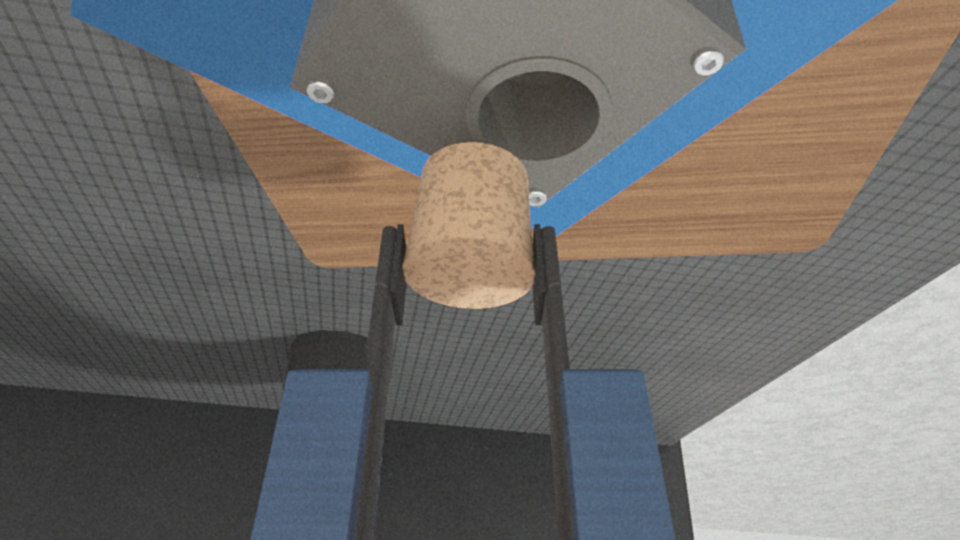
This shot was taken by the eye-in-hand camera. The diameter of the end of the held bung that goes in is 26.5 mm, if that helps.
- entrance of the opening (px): [538, 119]
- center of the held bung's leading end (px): [474, 180]
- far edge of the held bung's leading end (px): [476, 213]
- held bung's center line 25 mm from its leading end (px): [468, 269]
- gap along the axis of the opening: 7 mm
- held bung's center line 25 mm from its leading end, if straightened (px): [470, 270]
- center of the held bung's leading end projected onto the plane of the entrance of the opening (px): [475, 156]
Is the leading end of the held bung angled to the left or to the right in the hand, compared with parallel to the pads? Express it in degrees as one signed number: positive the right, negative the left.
3
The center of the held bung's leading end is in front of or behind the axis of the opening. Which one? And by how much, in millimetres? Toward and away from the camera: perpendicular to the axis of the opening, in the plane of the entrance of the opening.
behind, 12 mm
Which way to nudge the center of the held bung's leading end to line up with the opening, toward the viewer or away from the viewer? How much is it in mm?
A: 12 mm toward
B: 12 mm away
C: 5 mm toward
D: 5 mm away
A
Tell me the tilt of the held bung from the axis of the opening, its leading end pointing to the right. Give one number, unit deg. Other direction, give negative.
1
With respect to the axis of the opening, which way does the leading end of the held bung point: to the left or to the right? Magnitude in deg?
right, 1°
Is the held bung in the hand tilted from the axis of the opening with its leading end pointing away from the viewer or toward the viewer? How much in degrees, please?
away, 1°
